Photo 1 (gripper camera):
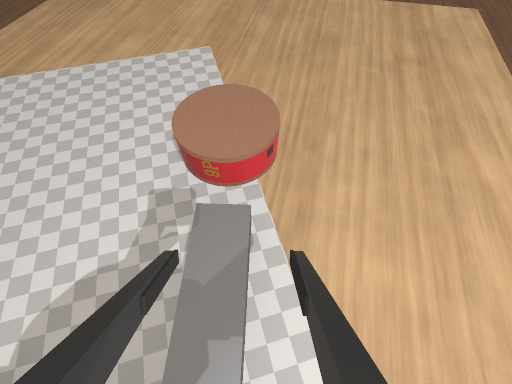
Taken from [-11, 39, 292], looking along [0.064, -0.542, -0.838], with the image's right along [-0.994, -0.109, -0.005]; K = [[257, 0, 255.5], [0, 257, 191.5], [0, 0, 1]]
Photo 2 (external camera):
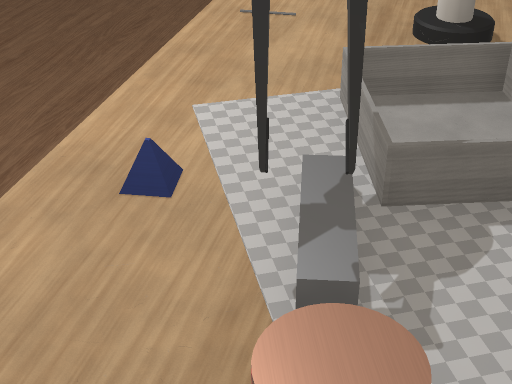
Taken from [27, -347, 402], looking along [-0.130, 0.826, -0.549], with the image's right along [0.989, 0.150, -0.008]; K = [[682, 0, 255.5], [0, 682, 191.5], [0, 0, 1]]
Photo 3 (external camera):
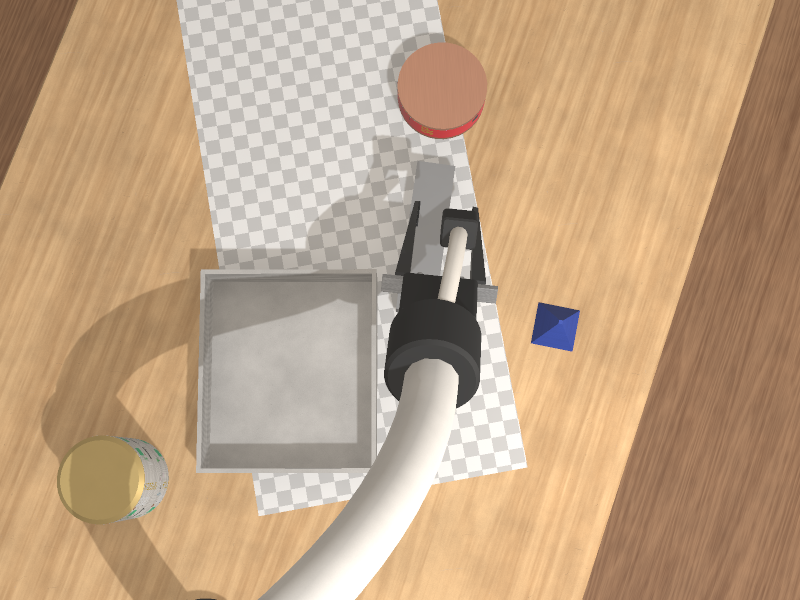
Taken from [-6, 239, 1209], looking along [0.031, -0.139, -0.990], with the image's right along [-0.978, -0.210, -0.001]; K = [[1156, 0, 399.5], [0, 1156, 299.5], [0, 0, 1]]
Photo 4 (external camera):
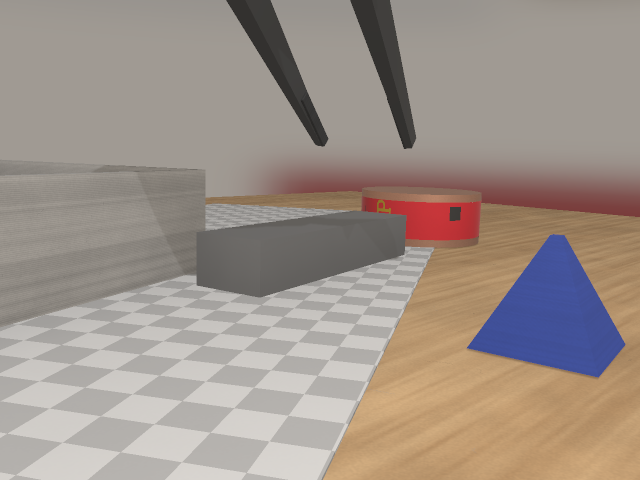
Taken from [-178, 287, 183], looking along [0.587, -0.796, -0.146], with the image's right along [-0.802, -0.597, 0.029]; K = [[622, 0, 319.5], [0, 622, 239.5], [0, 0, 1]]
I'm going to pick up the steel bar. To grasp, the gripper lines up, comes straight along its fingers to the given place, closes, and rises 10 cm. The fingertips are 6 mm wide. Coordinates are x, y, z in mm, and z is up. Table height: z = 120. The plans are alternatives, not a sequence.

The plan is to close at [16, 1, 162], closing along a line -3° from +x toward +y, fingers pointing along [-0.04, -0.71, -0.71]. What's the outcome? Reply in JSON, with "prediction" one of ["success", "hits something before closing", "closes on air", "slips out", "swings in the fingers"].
{"prediction": "closes on air"}

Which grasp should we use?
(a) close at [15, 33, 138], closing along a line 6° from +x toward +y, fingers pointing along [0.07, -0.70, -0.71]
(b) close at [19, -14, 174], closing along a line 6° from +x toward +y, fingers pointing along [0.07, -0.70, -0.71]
(a)

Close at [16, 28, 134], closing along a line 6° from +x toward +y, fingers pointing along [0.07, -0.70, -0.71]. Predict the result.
It's held firmly, and lifts cleanly.
